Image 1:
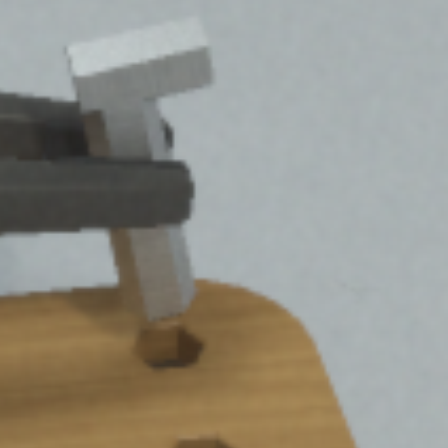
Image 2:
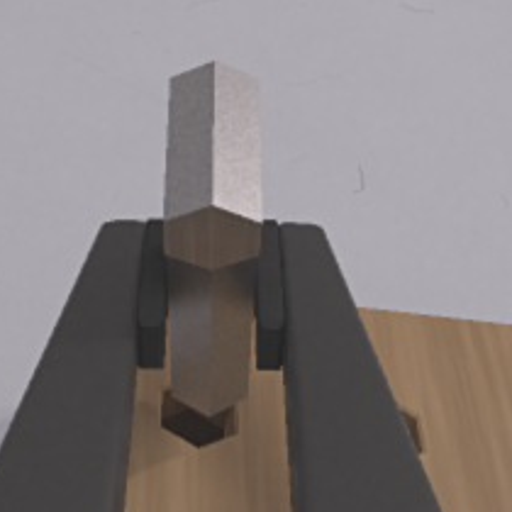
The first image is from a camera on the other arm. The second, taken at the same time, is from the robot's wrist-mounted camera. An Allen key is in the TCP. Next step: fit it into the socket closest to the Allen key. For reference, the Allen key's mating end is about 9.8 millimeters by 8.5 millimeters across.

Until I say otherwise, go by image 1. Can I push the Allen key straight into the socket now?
No. Tilt the Allen key's top 12.7 degrees right and 7.6 degrees to the near side, pivoting on its tip. Move the Allen key 1.0 mm right. Then push it straight in.
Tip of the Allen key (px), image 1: (161, 305)
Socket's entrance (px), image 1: (167, 345)
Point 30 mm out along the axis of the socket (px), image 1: (176, 162)
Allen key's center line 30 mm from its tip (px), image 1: (118, 103)
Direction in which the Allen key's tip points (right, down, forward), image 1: [0.17, 0.86, 0.48]
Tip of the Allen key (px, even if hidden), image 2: (209, 379)
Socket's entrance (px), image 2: (198, 410)
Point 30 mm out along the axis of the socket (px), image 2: (250, 228)
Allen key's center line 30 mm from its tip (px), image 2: (212, 223)
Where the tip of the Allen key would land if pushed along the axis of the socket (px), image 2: (198, 418)
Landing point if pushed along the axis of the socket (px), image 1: (159, 346)
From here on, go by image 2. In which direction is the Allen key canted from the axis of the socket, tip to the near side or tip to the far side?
Far side
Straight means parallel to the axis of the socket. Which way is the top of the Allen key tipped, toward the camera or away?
toward
